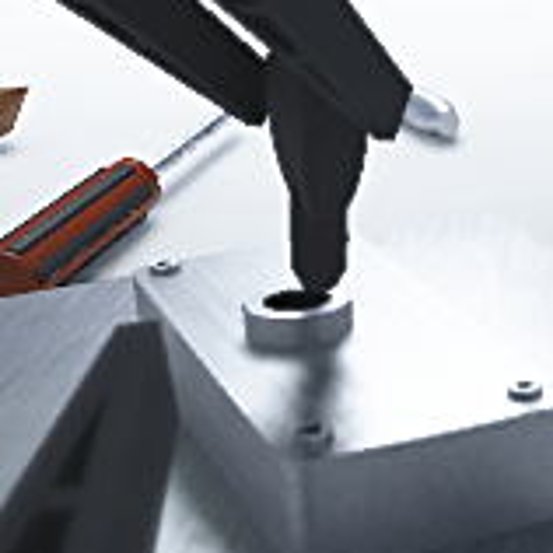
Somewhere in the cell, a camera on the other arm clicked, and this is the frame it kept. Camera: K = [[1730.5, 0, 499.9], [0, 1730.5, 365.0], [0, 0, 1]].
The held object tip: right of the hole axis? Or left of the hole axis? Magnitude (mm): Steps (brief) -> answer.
Lower end at (319, 284), hole at (297, 299)
Gap along the axis ≈ 3.2 mm
Pushed straight in, it lands at (321, 304)
Its miss has a component of 24.0 px right
Scale that way ≈ 6.52 px/mm
Offset = 24.0 / 6.52 = 3.7 mm
Final answer: 3.7 mm right

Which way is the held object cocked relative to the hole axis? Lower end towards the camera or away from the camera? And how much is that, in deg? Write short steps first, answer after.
Lower end at (319, 284)
20 mm back along its center line: (317, 159)
If it were straight, that would be at (308, 157)
The difference has a component of 2.5 px towards the camera
At about 1.73 px/mm, that's 2.5 / 1.73 = 1.4 mm
Its upper end leans asin(1.4 / 20) = 4° that way, so its lower end points away from the camera
Final answer: 4° away

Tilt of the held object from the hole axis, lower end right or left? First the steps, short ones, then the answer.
Lower end at (319, 284)
20 mm back along its center line: (317, 159)
If it were straight, that would be at (308, 157)
The difference has a component of 8.6 px right
At about 6.77 px/mm, that's 8.6 / 6.77 = 1.3 mm
Its upper end leans asin(1.3 / 20) = 4° that way, so its lower end points left
Final answer: left
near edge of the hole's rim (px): (297, 310)
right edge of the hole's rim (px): (329, 297)
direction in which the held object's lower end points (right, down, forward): [-0.02, 0.90, 0.43]
